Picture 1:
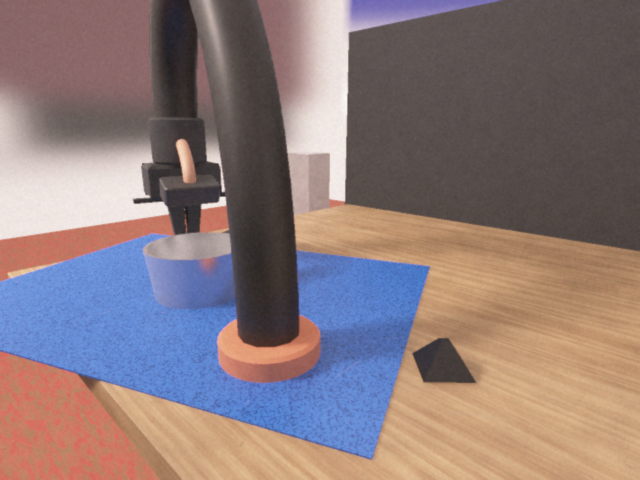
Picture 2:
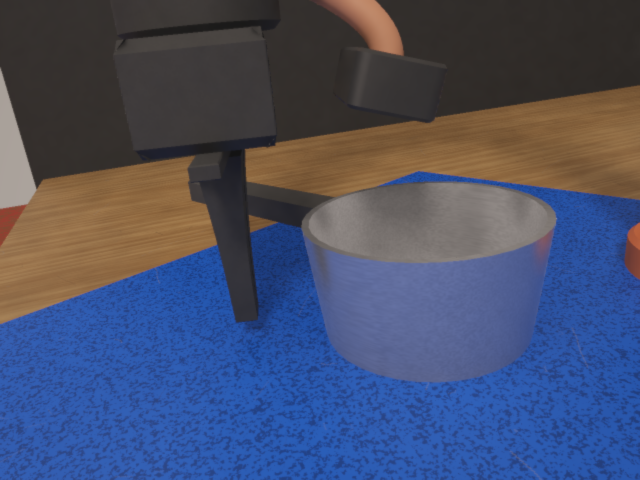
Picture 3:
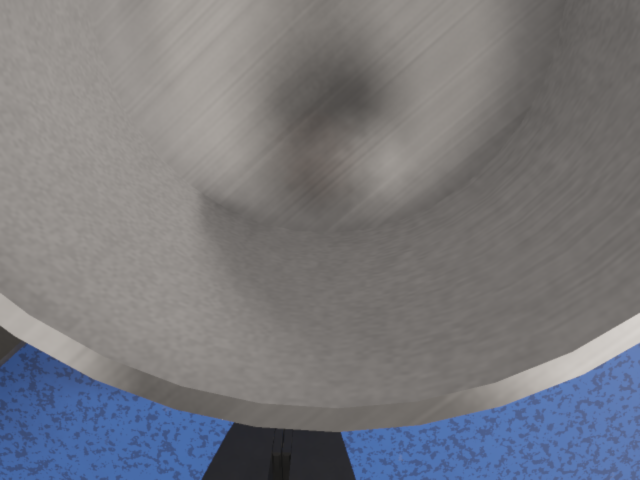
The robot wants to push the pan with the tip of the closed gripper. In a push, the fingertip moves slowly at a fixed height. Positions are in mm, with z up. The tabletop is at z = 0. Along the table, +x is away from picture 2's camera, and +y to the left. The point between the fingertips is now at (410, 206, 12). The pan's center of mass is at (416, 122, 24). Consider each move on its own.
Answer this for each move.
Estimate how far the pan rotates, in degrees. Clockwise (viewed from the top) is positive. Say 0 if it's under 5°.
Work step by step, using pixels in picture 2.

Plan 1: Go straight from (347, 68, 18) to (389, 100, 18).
Center of mass: (406, 274)
Path: (567, 348) to (460, 305)
Looking along the push, its line passes 1 mm right of the center of mass.
That leaves almost no lever to turn it.
Answer: 0

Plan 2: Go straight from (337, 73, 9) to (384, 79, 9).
Center of mass: (406, 274)
Path: (563, 383) to (507, 325)
Looking along the push, its line passes 37 mm right of the center of mass.
Pushing on the right turns it counterclockwise.
Answer: -18
